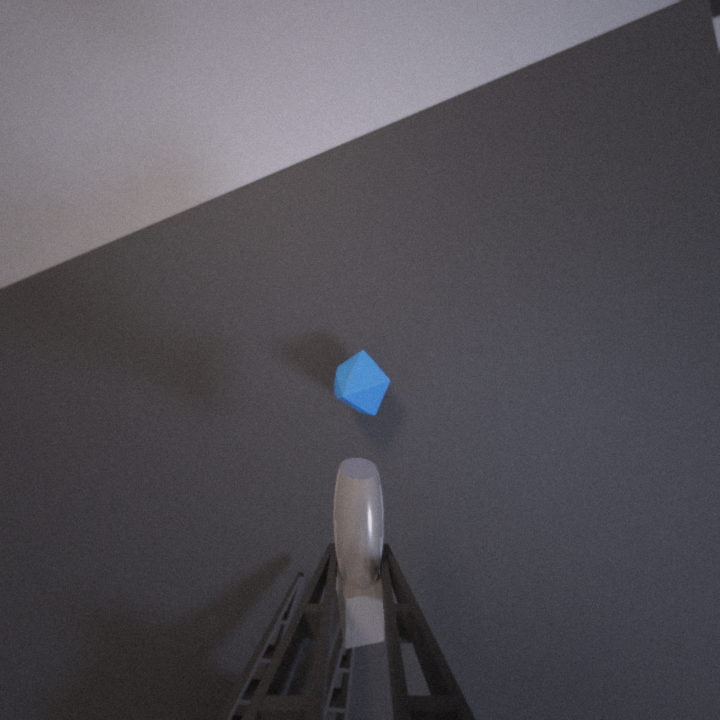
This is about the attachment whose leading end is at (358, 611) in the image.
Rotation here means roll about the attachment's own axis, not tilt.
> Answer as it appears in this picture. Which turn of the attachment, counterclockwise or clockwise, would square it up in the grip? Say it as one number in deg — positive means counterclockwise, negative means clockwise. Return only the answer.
-11
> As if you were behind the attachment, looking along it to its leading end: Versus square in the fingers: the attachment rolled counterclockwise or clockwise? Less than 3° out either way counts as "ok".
counterclockwise
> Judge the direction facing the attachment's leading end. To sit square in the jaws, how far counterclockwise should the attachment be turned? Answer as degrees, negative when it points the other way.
11
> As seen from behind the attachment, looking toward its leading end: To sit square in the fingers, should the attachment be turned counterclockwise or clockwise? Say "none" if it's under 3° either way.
clockwise
